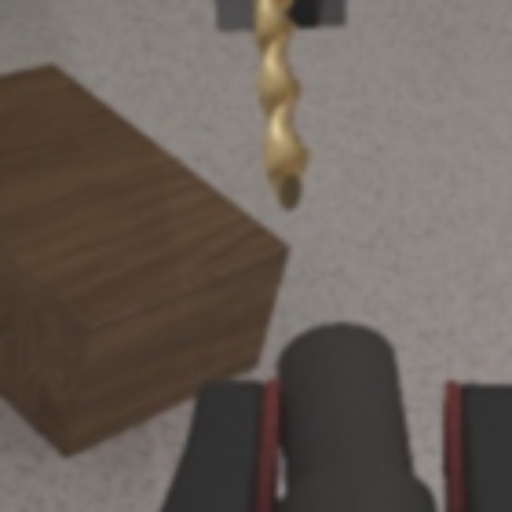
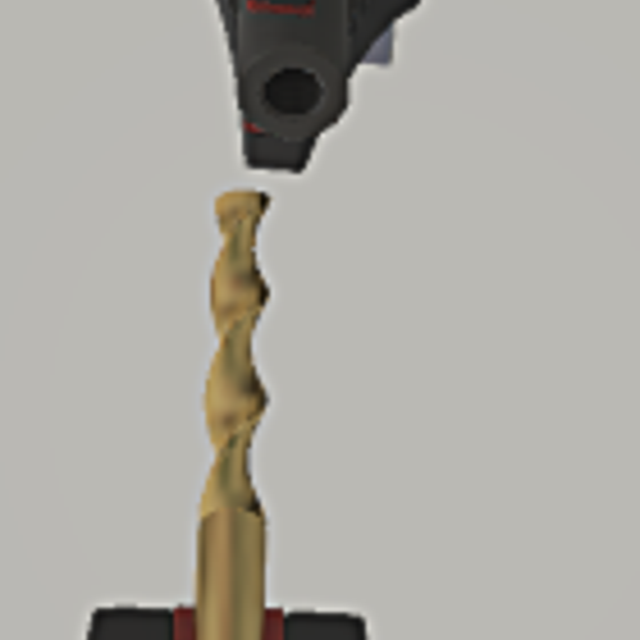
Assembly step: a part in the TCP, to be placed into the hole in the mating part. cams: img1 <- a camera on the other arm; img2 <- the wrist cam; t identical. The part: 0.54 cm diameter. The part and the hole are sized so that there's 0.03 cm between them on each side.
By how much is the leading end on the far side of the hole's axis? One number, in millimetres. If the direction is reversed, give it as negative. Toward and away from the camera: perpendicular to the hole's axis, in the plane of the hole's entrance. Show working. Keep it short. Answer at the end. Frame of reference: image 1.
Image 1: leading end at (290, 192), hole at (336, 363)
Image 2: leading end at (243, 200), hole at (293, 94)
Let g be the gap along the axis, d the offset away from image 1's camera, and s the offset to the right in image 1
s ≈ -2.9 mm
In image 1 it looks 19.0 mm out along the axis: 0.71 g - 0.7 d - 0.01 s = 19.0
In image 2 it looks -4.7 mm across the axis (right is positive): 1.0 d - 0.1 s = -4.7
Solving: g = 21.8 mm, d = -5.0 mm
So: -5.0
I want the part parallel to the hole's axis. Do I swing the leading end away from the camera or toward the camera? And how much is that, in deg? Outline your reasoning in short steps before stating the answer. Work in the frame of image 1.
Leading end at (290, 192)
30 mm back along its center line: (276, 43)
If it were straight, that would be at (276, 43)
The difference has a component of 0.0 px away from the camera
At about 6.81 px/mm, that's 0.0 / 6.81 = 0.0 mm
Its rear end leans asin(0.0 / 30) = 0° that way
So: 0 degrees
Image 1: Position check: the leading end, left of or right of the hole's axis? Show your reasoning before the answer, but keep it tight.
Leading end at (290, 192), hole at (336, 363)
Gap along the axis ≈ 21.8 mm
Pushed straight in, it lands at (303, 330)
Its miss has a component of 29.4 px left
Scale that way ≈ 10.17 px/mm
Offset = 29.4 / 10.17 = 2.9 mm
So: left
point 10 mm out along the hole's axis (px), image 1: (328, 295)
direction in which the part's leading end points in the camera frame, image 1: [0.14, 0.63, -0.76]
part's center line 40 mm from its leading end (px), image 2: (232, 518)
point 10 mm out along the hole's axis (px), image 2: (292, 153)
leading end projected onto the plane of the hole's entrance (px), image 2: (247, 67)
